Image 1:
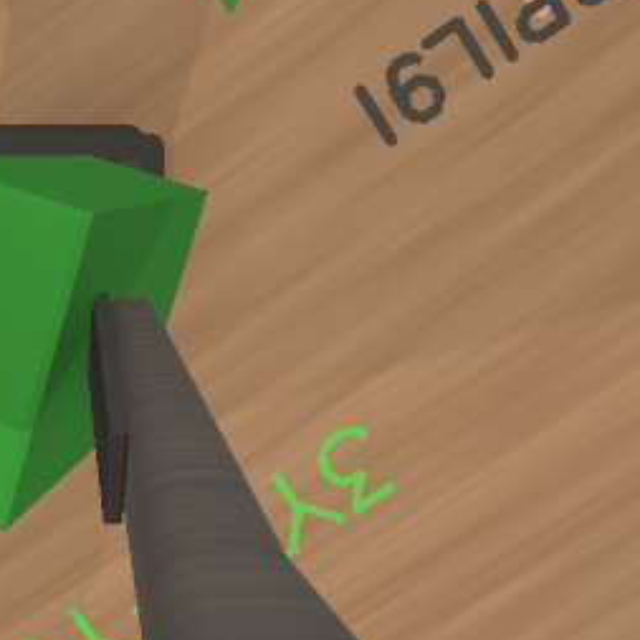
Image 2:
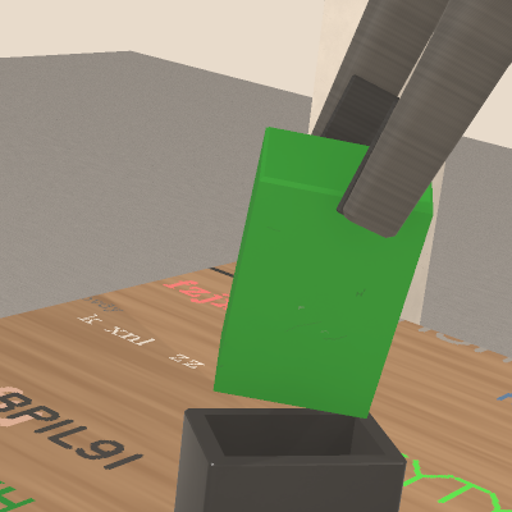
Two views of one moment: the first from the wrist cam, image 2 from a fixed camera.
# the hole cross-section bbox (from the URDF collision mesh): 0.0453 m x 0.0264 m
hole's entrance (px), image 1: (72, 271)
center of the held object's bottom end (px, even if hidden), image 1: (116, 280)
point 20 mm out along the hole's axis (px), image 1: (78, 286)
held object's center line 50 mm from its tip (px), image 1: (23, 321)
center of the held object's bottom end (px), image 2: (291, 377)
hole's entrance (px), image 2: (293, 434)
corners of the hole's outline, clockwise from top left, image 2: (204, 414), (355, 414), (385, 454), (225, 456)
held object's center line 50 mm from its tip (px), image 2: (329, 238)
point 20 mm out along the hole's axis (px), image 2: (302, 367)
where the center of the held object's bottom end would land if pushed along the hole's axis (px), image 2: (286, 422)
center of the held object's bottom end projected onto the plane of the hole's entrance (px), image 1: (110, 270)

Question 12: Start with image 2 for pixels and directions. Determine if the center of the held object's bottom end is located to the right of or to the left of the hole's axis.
left

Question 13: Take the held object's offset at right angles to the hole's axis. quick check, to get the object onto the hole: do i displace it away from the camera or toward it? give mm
toward the camera, 7.2 mm

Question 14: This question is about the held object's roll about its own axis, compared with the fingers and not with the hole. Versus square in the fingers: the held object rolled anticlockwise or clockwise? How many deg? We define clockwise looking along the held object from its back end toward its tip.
clockwise, 16°

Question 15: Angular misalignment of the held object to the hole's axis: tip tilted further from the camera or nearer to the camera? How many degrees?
further, 21°

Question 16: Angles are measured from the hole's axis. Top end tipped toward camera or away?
toward

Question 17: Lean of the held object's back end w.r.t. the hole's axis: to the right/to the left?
right

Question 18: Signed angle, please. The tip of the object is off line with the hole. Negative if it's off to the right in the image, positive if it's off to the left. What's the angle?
6°

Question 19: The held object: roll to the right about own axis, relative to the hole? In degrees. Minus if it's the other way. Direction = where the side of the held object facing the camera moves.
-15

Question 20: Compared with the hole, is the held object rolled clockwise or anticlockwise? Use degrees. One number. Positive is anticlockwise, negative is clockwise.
-15
